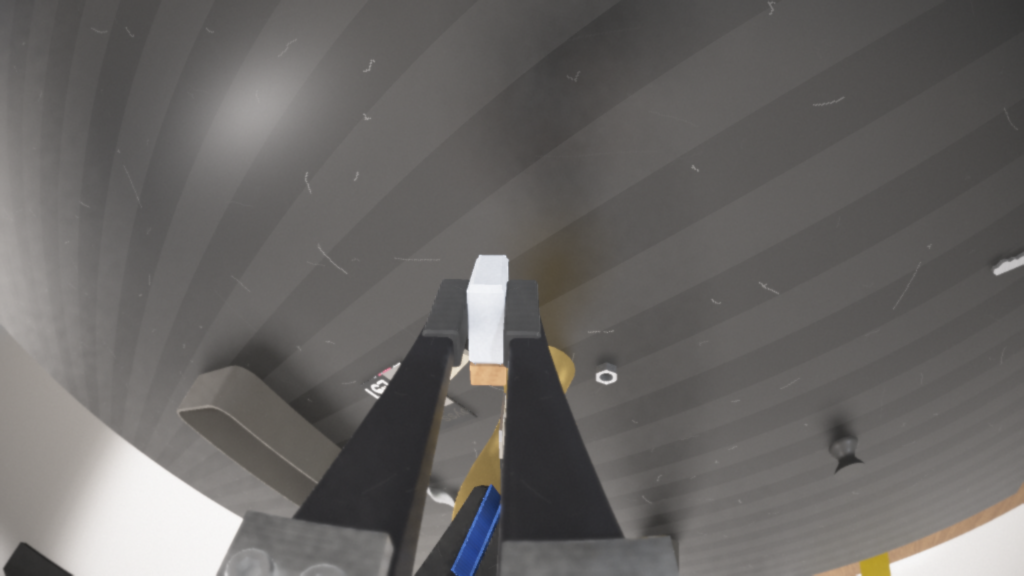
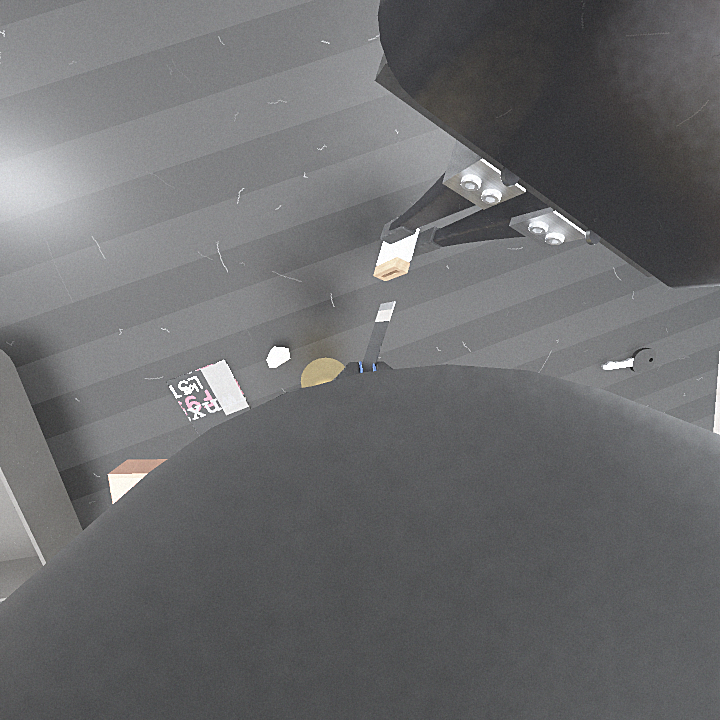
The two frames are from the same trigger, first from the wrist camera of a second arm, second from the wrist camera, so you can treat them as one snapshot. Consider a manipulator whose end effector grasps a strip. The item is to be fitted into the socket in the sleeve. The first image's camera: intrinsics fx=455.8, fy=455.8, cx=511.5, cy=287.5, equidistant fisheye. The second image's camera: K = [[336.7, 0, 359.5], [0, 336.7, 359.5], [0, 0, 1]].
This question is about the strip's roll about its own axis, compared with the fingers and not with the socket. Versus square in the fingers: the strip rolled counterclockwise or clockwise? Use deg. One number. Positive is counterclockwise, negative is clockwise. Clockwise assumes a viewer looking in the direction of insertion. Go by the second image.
-21
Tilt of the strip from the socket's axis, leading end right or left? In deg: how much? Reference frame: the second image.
right, 1°
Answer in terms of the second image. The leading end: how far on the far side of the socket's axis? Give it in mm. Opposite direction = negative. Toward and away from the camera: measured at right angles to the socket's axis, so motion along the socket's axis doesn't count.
-0.4
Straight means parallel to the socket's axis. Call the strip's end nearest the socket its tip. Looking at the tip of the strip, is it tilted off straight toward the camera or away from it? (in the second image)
Toward
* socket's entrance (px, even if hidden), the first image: (491, 359)
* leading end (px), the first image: (502, 410)
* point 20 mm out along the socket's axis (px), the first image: (492, 422)
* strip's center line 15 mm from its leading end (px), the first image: (503, 451)
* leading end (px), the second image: (387, 302)
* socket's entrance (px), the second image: (389, 274)
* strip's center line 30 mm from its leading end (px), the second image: (370, 359)
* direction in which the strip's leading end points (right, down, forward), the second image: [0.30, -0.95, 0.04]
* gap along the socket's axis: 14.6 mm
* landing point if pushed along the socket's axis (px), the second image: (395, 275)
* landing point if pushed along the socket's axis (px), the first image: (502, 363)
